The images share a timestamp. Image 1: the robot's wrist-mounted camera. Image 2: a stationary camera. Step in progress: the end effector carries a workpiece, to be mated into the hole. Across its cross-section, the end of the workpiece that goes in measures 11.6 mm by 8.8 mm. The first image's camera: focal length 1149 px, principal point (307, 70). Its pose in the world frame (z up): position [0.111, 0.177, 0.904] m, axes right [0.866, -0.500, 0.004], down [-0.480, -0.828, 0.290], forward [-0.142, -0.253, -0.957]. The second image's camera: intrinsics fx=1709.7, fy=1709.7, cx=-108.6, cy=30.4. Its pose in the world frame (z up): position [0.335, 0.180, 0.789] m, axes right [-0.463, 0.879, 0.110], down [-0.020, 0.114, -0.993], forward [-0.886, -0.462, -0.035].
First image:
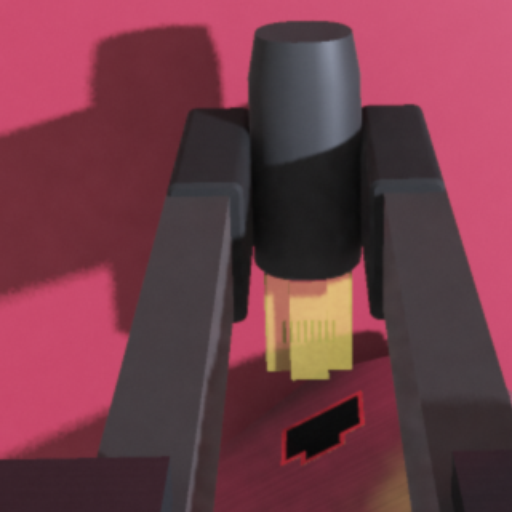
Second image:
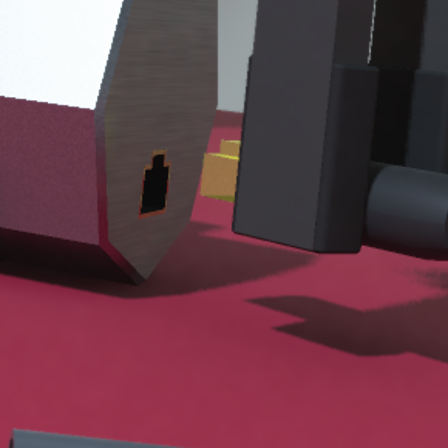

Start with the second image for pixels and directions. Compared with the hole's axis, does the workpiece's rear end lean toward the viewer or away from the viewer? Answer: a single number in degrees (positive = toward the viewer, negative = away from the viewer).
29
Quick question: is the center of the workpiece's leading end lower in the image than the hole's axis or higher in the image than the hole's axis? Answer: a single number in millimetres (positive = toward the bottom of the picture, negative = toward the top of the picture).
-4.2
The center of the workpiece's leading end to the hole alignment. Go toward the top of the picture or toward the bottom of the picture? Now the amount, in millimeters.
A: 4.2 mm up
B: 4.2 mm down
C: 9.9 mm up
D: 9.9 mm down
B
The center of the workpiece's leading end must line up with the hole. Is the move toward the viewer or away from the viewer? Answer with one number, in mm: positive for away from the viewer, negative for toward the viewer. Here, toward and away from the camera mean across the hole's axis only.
6.1
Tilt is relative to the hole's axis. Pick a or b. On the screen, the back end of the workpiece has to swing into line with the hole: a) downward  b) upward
b
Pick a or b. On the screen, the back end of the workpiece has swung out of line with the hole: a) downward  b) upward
a
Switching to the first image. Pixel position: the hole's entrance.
(322, 427)
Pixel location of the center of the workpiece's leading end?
(309, 358)
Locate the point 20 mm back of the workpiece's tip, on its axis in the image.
(307, 227)
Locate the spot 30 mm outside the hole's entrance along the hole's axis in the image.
(215, 267)
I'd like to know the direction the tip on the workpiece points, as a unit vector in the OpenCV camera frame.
[0.02, 0.95, 0.31]
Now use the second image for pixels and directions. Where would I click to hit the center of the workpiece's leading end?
(227, 174)
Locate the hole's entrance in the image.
(154, 189)
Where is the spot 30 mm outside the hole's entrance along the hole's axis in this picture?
(336, 219)
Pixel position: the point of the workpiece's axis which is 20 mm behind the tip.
(323, 194)
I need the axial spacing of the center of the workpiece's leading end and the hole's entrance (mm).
13.5
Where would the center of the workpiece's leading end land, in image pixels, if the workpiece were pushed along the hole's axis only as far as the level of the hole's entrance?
(147, 162)
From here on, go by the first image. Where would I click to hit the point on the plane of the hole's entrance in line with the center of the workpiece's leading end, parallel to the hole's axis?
(356, 430)
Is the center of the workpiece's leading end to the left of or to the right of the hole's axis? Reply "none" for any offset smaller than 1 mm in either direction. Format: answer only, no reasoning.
Right
